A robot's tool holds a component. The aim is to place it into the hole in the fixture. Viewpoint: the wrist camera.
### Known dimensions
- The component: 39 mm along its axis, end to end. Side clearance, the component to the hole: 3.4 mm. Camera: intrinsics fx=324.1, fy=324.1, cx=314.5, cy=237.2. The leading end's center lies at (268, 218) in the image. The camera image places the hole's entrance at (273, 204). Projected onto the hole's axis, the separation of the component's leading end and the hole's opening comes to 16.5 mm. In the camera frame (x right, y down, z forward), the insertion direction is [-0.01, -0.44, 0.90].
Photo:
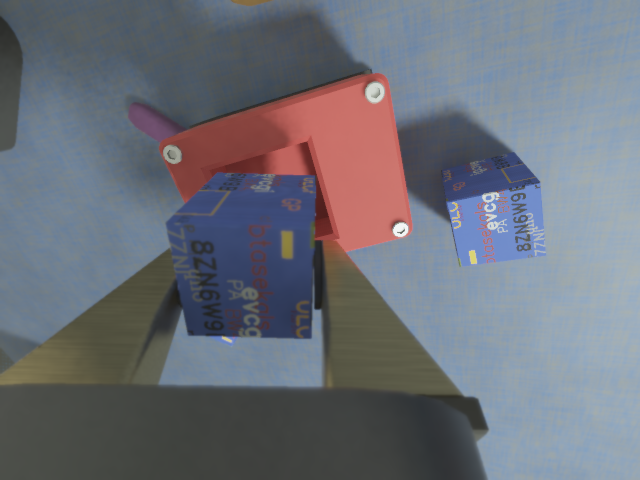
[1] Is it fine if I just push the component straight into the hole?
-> Not yet. Turn the component 17.4 deg anticlockwise, as seen from its back end. Then slide it straight in.
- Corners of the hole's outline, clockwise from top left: (207, 171), (307, 142), (334, 235), (245, 258)
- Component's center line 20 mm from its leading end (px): (259, 247)
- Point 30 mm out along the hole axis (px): (263, 239)
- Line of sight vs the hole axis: 21.3 deg
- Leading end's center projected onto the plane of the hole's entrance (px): (274, 202)
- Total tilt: 1.3 deg
